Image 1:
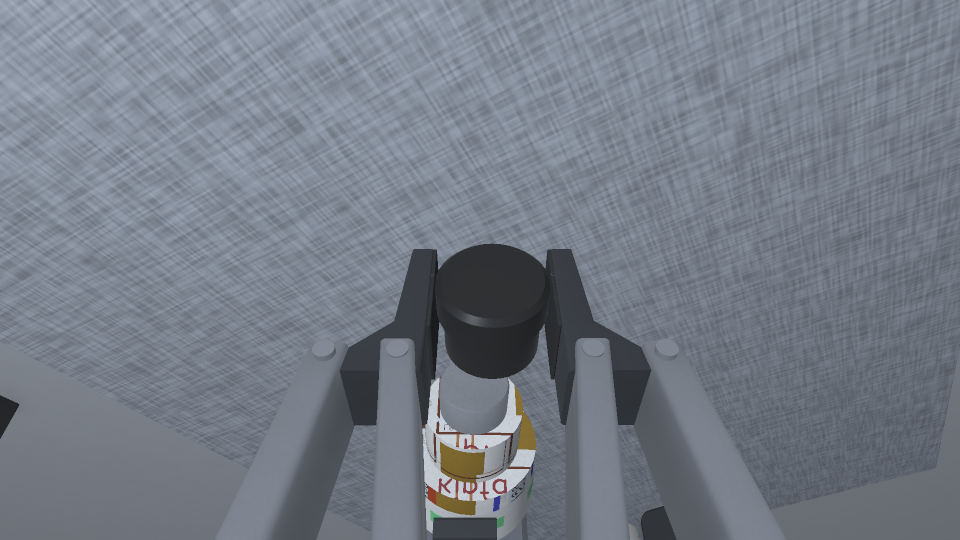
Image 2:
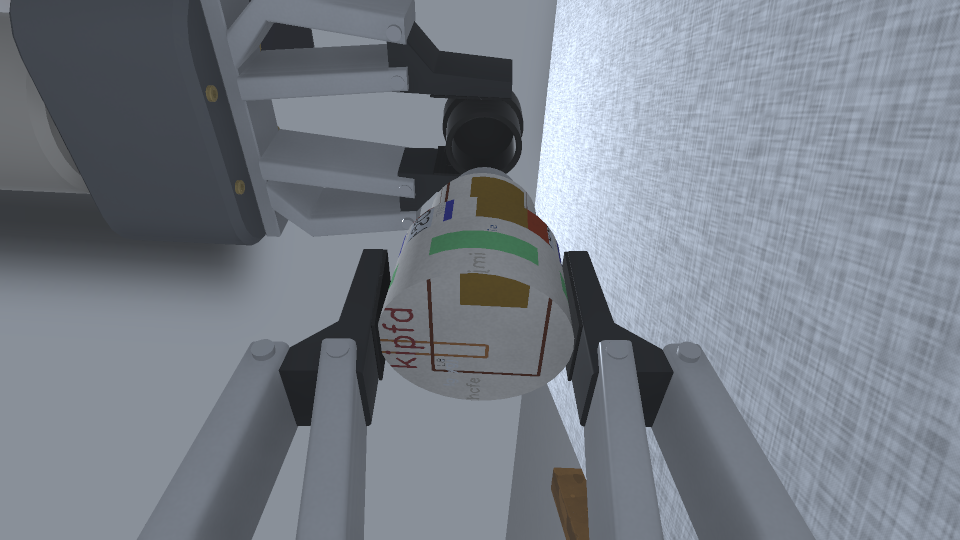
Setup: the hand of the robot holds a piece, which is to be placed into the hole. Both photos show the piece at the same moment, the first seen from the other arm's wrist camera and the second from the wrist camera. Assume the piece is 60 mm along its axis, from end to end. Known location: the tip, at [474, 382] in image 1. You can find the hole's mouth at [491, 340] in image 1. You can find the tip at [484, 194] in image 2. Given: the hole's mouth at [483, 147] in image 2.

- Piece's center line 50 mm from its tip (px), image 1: [470, 469]
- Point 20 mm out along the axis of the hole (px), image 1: [490, 381]
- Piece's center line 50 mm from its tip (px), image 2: [477, 313]
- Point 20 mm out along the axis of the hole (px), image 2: [485, 180]
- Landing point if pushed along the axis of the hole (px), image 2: [483, 160]
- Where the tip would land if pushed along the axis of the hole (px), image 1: [473, 339]

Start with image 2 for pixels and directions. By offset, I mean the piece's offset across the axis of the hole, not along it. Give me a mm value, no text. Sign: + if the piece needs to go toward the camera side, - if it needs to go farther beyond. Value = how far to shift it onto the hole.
5

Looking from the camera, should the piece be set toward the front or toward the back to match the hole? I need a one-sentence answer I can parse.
It should be set toward the front.

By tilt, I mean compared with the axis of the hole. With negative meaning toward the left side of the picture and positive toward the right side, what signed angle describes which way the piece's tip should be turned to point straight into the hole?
-4°

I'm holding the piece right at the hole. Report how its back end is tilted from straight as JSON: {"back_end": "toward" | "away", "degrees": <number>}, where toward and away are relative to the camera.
{"back_end": "away", "degrees": 2}
